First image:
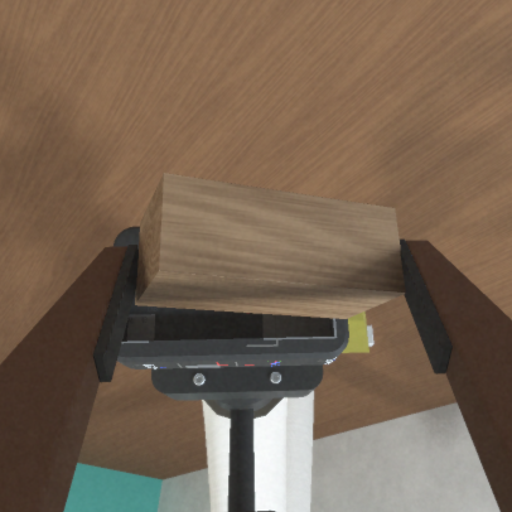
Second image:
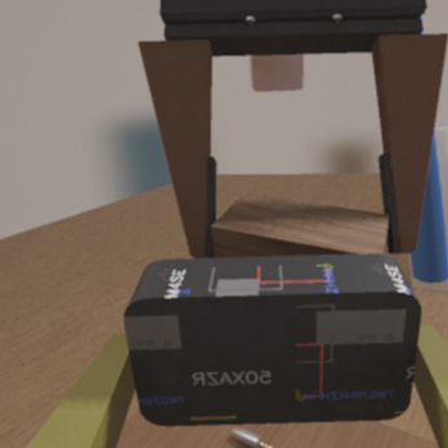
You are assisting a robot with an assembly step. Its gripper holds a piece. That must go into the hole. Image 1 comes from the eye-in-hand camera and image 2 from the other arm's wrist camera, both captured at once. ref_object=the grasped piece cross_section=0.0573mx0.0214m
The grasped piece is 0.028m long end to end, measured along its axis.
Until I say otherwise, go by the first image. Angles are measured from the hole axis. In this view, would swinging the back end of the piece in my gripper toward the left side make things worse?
No
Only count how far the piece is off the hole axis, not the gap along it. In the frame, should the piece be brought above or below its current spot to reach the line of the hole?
Below
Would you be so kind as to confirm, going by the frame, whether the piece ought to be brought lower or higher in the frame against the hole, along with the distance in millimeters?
Lower, 1.3 mm
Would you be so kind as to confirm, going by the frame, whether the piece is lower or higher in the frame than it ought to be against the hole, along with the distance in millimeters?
Higher, 1.3 mm
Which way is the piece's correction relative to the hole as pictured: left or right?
Left
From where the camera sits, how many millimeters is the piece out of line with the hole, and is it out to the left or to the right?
6.1 mm, to the right
